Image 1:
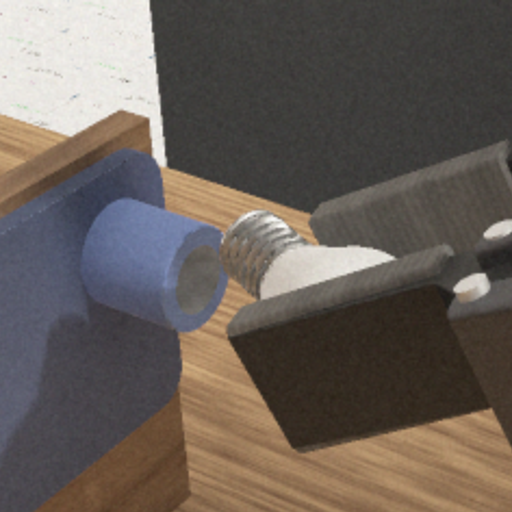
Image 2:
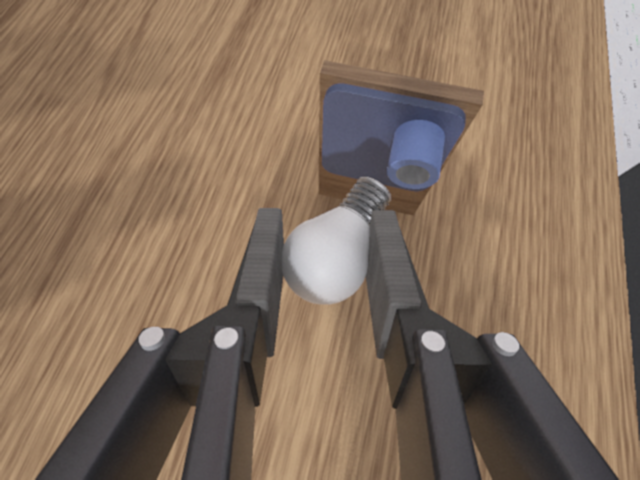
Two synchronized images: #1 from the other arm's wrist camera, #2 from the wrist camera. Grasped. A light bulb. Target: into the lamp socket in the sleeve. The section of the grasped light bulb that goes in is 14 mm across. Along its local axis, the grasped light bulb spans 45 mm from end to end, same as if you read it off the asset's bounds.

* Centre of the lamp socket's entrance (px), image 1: [198, 279]
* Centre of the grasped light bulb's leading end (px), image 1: [249, 242]
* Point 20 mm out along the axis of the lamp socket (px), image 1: [279, 308]
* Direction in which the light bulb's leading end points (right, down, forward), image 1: [-0.62, -0.59, 0.51]
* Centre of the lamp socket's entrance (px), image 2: [412, 175]
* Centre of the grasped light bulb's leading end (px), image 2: [375, 189]
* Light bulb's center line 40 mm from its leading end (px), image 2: [308, 282]
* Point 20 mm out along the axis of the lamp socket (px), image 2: [405, 214]
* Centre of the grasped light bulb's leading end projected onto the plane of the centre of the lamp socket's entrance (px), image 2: [387, 131]
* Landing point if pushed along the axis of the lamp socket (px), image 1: [134, 204]

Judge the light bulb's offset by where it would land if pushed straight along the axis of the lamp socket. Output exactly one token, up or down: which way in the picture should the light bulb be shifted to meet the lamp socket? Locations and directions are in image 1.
down

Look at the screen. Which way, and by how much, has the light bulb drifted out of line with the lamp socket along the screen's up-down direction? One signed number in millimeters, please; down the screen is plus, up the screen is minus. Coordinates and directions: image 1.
-9.8 mm

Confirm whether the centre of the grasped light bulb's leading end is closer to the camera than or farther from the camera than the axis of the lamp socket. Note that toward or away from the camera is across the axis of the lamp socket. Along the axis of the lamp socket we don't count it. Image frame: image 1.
Closer

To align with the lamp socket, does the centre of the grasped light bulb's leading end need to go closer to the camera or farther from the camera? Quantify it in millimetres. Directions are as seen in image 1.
Farther, 27.4 mm

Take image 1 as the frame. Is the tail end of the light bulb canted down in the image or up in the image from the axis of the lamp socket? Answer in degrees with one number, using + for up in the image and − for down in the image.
-17

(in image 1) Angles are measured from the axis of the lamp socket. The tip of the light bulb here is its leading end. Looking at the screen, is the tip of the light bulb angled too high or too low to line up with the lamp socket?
Too high

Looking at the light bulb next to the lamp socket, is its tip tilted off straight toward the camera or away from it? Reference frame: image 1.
Its tip is tilted off away from the camera.

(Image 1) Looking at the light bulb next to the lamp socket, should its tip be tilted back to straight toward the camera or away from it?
Its tip should be tilted back toward the camera.

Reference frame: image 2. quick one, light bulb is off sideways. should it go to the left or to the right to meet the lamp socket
to the right

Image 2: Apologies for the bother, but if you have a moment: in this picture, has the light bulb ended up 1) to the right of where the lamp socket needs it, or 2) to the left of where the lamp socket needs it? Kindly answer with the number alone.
2
